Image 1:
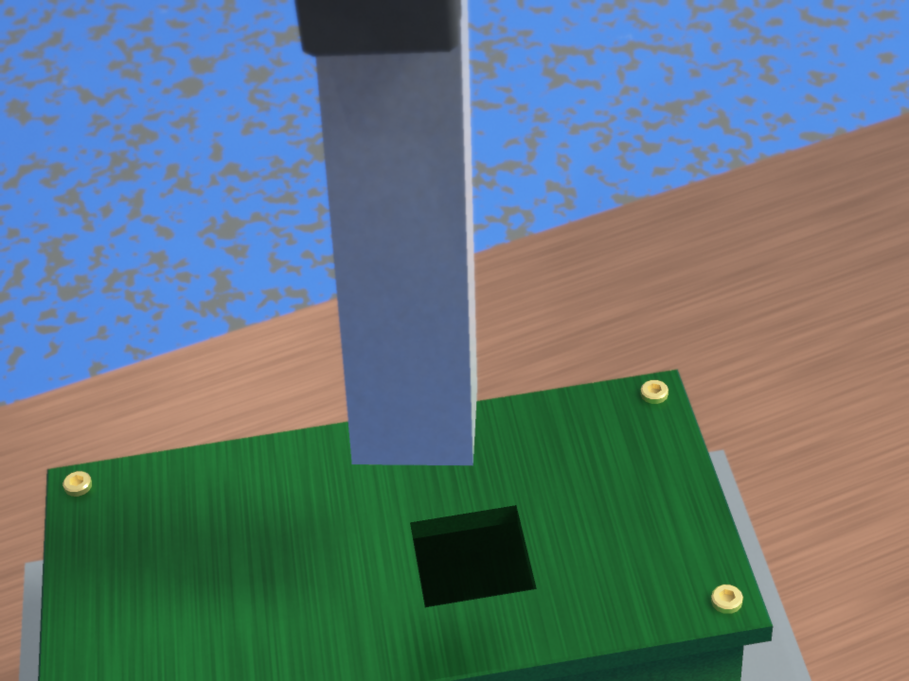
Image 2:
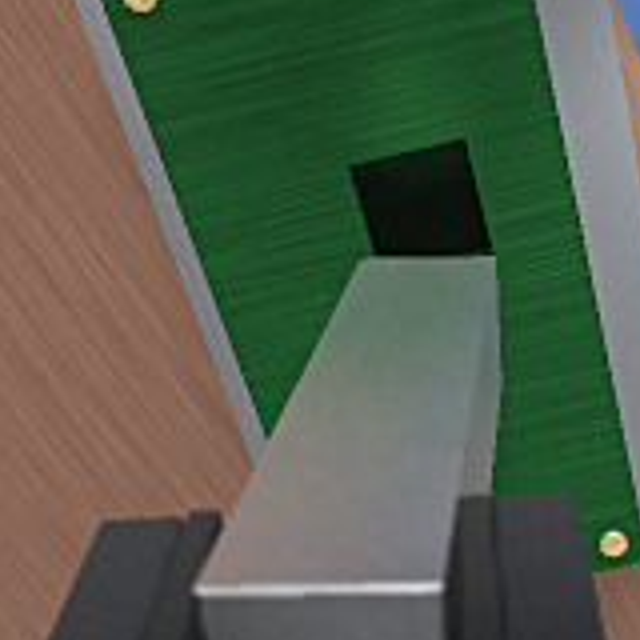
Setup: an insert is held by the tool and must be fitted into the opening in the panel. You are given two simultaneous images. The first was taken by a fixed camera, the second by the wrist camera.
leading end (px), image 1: (416, 426)
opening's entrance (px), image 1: (471, 555)
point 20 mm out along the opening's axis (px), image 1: (463, 468)
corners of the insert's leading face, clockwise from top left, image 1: (363, 388), (477, 389), (473, 467), (352, 466)
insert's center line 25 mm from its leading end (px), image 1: (408, 286)
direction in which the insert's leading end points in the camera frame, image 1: [0.03, 0.79, 0.62]
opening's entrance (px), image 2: (422, 211)
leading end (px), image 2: (433, 322)
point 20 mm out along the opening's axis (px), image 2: (422, 252)
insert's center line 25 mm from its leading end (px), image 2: (413, 393)
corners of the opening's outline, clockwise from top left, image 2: (347, 166), (465, 137), (494, 255), (382, 282)
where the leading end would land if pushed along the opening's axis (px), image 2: (432, 252)
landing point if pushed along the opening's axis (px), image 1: (432, 560)
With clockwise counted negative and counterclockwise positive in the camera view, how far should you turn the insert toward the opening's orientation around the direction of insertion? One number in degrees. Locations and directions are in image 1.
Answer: +11°
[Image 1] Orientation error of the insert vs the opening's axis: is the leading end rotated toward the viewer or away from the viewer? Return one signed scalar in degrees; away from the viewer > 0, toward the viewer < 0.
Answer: -5
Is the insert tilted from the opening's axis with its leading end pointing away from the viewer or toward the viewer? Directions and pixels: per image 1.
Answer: toward
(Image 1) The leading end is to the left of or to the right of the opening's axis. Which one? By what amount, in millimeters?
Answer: 6 mm left
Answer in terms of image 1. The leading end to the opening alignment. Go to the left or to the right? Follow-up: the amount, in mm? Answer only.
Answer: 6 mm right
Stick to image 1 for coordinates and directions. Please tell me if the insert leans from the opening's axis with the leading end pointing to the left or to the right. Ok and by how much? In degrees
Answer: 3° left
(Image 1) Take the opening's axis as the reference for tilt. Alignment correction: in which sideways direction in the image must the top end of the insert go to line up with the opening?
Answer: Left
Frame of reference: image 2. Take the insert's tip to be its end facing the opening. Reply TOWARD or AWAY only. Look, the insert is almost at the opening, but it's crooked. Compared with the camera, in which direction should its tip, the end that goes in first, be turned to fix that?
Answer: TOWARD
